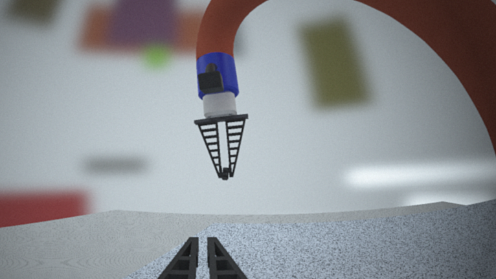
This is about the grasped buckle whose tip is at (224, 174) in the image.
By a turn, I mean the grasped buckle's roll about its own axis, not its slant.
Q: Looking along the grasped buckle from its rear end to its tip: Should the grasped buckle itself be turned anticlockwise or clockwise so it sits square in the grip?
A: Clockwise
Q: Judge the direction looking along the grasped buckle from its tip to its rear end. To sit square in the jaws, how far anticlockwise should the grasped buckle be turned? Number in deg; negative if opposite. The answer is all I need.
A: 10
